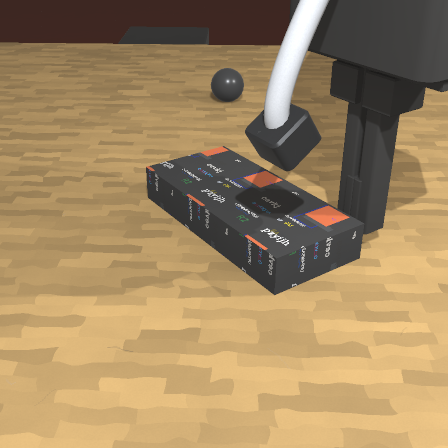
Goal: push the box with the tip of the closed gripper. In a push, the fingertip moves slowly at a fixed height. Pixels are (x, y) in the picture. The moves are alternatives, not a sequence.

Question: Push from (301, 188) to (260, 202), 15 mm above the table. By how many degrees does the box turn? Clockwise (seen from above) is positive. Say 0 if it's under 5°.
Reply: 0

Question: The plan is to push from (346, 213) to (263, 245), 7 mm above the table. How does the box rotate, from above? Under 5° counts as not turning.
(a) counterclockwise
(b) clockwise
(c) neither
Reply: b

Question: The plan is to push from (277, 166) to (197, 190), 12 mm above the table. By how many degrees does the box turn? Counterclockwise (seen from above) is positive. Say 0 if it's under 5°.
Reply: 32

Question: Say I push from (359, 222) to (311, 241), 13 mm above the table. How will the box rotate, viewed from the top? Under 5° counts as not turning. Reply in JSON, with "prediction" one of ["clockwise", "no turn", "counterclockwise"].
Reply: {"prediction": "clockwise"}

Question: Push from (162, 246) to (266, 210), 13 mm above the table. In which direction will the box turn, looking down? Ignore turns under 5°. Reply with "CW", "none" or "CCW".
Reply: CCW
